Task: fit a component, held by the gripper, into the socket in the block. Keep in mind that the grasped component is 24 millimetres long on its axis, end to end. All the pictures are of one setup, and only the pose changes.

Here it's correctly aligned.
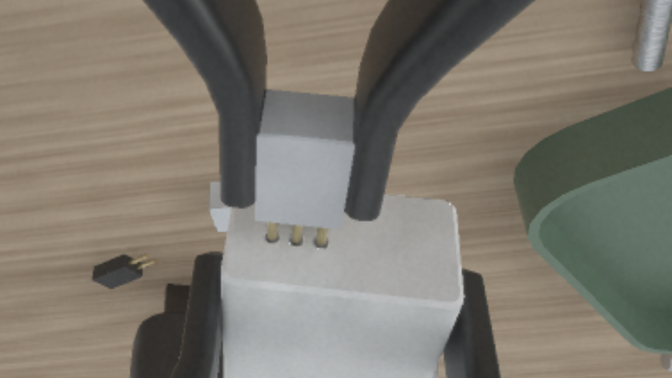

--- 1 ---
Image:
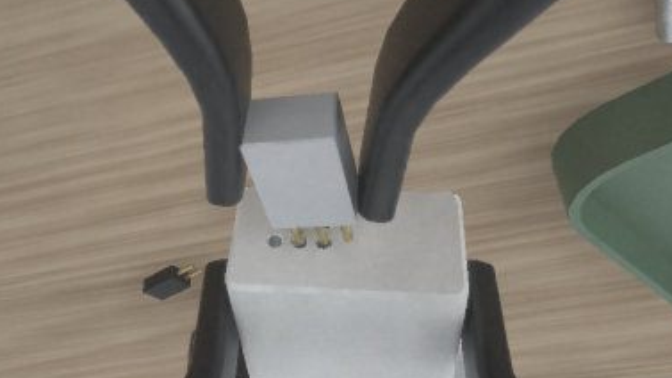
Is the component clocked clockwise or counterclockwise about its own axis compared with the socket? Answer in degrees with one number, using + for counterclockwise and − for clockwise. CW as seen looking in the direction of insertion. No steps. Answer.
0

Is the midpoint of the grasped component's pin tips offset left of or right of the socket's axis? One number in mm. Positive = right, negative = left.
4

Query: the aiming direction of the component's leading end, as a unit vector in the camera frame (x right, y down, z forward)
[0.24, 0.69, 0.68]

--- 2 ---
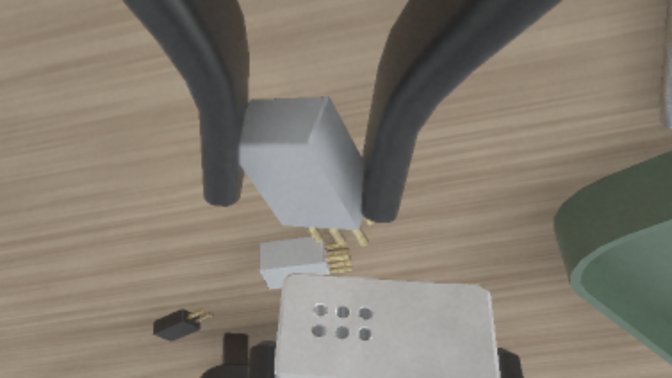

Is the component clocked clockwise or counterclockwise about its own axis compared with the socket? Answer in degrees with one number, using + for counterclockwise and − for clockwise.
-15

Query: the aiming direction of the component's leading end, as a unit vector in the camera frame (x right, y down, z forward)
[0.42, 0.68, 0.61]

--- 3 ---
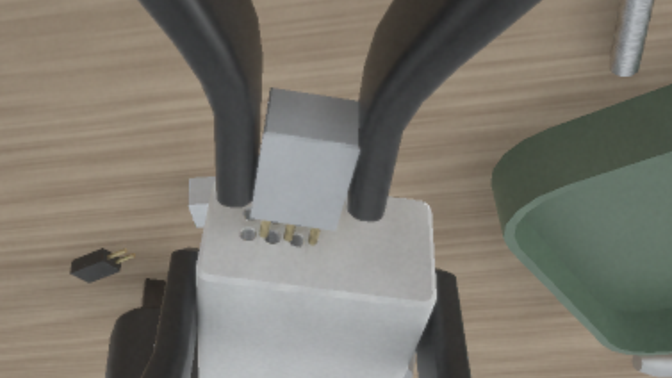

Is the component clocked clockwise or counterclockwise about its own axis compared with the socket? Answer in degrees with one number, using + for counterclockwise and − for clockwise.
0

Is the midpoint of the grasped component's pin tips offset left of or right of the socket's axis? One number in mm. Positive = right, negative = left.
2

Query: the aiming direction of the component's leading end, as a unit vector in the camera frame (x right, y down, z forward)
[-0.10, 0.69, 0.71]

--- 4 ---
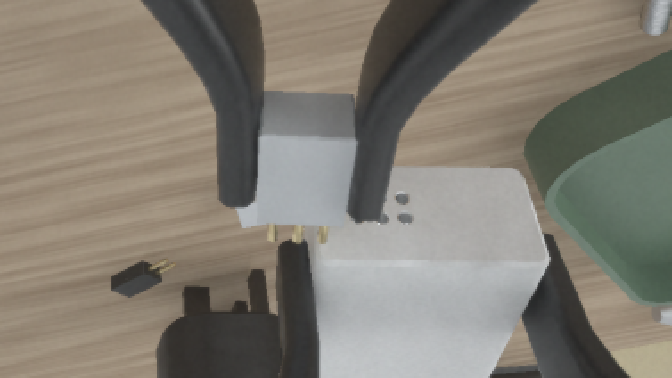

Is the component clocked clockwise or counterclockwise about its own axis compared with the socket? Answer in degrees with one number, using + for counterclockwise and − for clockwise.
-2

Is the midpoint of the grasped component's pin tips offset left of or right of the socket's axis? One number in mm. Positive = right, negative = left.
-11

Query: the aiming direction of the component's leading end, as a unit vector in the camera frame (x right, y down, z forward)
[-0.02, 0.71, 0.70]

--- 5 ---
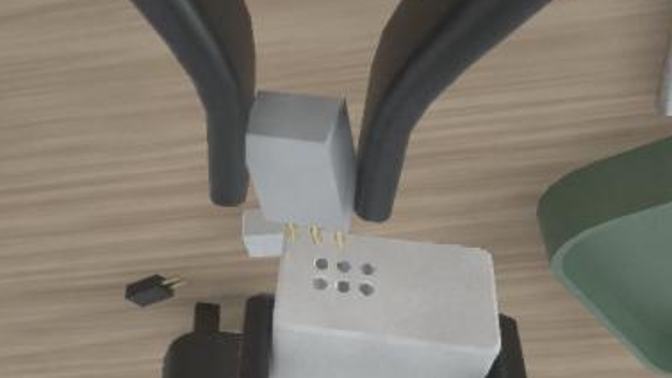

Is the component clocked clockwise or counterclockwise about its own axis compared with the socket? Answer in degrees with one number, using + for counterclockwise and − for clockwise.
-12

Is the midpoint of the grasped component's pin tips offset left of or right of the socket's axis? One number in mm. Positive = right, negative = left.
-4

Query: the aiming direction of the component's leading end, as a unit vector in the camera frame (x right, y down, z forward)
[0.21, 0.71, 0.68]
